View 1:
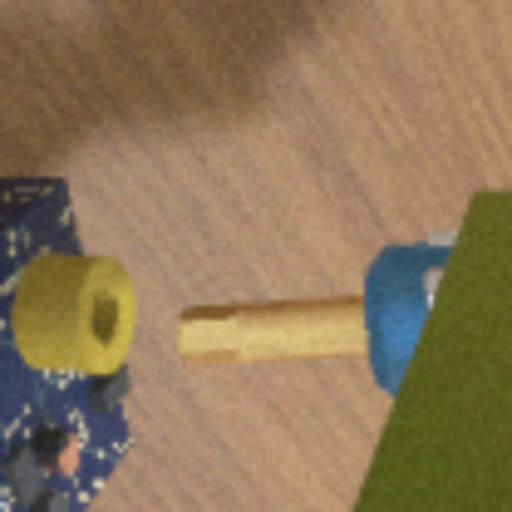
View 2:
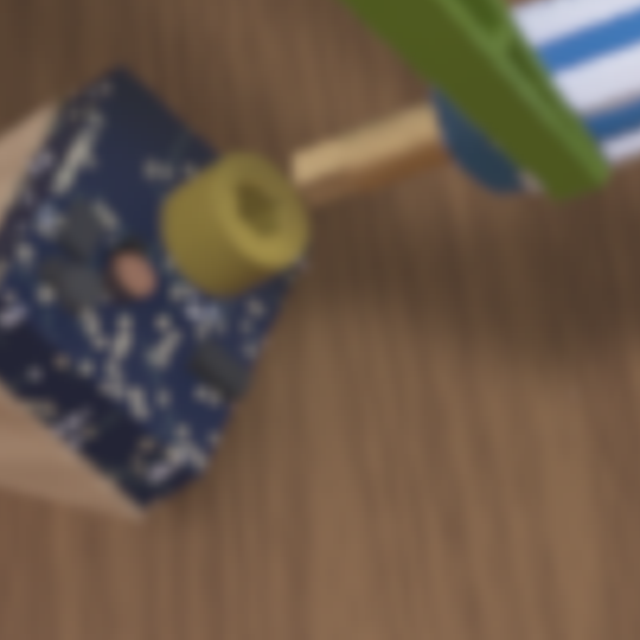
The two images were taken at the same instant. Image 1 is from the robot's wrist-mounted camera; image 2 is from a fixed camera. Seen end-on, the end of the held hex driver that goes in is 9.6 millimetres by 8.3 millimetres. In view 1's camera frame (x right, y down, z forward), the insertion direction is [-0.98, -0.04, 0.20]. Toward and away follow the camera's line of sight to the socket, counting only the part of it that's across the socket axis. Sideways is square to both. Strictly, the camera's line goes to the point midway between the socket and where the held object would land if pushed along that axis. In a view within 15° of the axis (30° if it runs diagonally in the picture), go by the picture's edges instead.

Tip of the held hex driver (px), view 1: (183, 337)
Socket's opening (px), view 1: (107, 315)
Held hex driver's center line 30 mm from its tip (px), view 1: (365, 325)
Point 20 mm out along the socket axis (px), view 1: (215, 320)
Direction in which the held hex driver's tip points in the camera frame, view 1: [-1.00, 0.07, 0.03]
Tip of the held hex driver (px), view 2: (308, 179)
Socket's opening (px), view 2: (260, 209)
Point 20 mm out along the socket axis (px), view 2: (343, 156)
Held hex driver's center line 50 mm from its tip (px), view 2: (571, 85)
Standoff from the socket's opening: 14.1 mm
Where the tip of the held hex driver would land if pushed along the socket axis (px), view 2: (250, 216)
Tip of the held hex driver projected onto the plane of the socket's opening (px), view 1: (108, 333)
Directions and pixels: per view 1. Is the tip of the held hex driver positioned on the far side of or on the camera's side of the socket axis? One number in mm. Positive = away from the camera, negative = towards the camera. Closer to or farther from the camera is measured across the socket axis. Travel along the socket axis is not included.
0.7
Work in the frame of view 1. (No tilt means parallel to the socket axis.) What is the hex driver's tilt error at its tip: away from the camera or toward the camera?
The tip is off by 10° toward the camera.
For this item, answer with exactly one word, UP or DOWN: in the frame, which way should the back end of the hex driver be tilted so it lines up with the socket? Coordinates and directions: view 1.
DOWN
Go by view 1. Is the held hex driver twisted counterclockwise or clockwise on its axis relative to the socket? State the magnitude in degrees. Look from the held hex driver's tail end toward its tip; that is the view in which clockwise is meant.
0°
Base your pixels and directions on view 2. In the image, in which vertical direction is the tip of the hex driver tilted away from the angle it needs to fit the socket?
Up
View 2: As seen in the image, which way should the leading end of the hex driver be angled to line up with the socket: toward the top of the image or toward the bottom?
bottom
